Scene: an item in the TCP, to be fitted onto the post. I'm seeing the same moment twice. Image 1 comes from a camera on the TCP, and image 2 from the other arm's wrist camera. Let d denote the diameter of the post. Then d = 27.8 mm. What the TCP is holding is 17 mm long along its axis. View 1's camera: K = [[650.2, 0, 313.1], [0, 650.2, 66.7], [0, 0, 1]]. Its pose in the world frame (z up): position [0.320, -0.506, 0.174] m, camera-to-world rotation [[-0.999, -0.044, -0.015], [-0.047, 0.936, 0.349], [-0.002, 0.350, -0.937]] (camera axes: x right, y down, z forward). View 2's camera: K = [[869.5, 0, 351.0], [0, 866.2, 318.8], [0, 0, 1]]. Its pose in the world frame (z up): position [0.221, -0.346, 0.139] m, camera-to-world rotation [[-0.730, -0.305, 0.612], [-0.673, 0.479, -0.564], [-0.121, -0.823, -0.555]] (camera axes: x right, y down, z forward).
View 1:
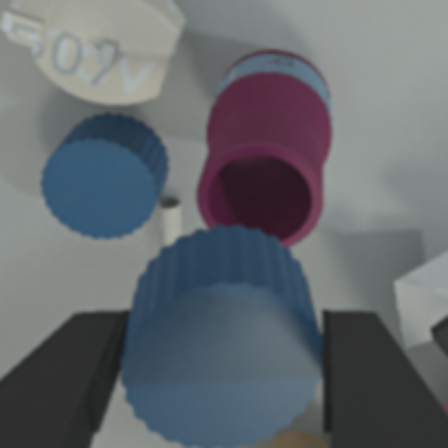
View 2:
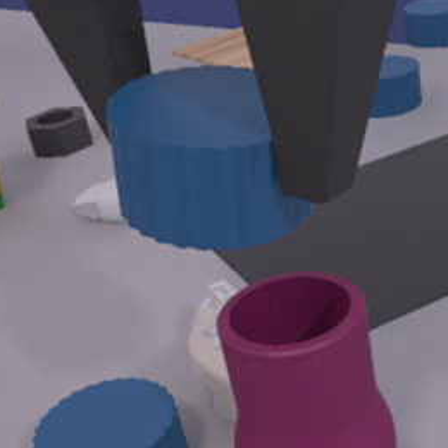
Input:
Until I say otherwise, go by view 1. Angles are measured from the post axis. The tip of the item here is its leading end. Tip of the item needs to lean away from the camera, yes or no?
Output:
No

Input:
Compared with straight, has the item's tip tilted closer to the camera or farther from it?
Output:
Farther from the camera.

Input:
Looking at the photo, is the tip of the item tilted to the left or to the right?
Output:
To the left.

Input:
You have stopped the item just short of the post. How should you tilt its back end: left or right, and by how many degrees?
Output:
Left, 8°

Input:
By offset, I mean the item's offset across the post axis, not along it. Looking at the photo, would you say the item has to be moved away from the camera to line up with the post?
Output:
No

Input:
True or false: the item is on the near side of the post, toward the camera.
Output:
False

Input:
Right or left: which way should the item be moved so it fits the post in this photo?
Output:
right

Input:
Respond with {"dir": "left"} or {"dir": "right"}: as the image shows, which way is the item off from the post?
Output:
{"dir": "left"}
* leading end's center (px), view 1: (222, 302)
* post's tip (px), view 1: (259, 200)
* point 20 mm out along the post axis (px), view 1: (251, 258)
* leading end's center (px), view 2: (218, 199)
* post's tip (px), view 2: (289, 309)
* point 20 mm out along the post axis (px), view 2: (271, 212)
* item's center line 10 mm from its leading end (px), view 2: (215, 144)
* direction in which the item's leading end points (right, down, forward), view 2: [-0.04, 0.80, 0.60]
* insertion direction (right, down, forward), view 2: [0.12, 0.82, 0.56]
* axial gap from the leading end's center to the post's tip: 24.3 mm
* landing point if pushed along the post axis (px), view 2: (245, 318)
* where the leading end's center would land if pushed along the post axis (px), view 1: (237, 226)

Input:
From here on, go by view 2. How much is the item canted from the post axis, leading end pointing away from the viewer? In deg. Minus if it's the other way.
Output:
+5

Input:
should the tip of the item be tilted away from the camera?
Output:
no
